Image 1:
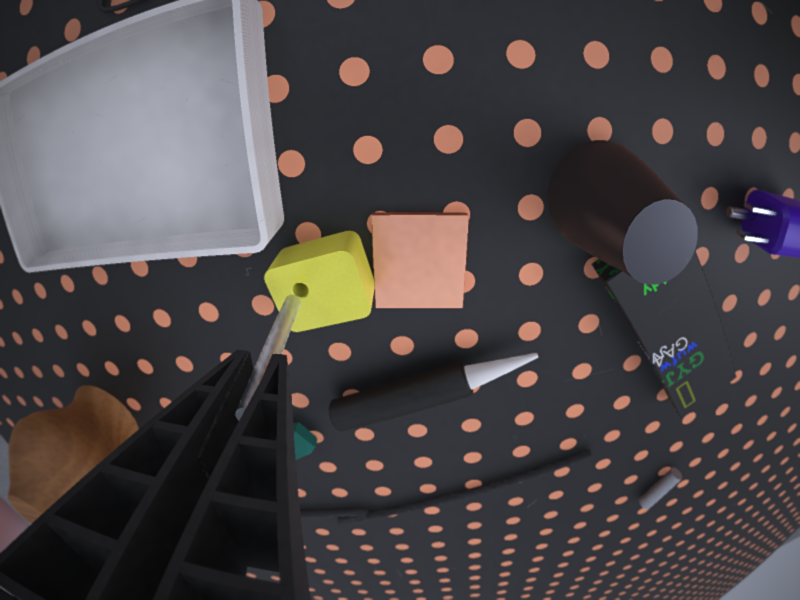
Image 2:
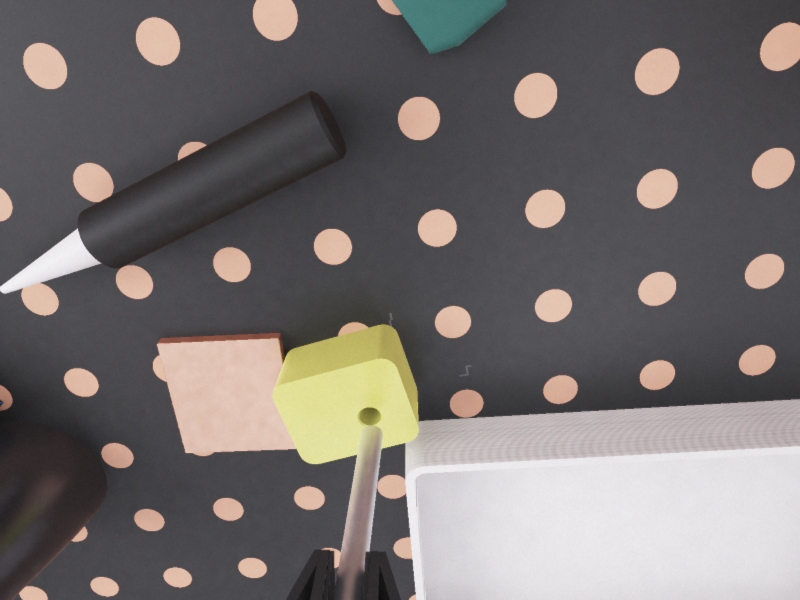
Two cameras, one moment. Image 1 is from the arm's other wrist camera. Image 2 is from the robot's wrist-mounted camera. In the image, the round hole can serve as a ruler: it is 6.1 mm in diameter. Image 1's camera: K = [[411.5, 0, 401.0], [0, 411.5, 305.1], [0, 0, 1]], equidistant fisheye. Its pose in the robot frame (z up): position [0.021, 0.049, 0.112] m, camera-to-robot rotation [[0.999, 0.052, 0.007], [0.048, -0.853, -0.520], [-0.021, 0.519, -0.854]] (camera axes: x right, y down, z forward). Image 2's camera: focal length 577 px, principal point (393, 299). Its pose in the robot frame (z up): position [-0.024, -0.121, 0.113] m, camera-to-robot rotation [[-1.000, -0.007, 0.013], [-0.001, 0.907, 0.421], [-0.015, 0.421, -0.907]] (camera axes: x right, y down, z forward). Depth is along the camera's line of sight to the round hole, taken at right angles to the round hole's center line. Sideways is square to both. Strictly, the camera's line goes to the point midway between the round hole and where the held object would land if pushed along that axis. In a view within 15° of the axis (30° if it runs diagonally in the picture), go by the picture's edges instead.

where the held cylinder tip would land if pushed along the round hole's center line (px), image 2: (373, 416)
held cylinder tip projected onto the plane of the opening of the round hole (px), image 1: (297, 291)
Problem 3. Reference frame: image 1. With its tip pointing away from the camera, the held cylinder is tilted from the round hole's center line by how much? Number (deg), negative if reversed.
4
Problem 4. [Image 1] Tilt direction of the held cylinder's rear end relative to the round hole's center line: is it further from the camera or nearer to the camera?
nearer
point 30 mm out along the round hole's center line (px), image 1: (278, 338)
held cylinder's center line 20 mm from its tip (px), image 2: (363, 492)
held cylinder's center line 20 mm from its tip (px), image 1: (280, 331)
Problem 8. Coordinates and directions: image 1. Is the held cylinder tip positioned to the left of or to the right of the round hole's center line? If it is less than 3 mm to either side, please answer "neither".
neither
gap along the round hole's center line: 7.6 mm
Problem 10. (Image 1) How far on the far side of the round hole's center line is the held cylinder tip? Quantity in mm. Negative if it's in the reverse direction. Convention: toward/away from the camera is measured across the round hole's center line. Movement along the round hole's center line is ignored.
0.7
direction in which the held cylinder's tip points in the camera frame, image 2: [0.06, -0.47, 0.88]
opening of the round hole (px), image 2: (370, 417)
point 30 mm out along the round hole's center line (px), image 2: (363, 497)
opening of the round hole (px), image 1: (300, 290)
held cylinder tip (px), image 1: (292, 301)
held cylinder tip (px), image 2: (372, 433)
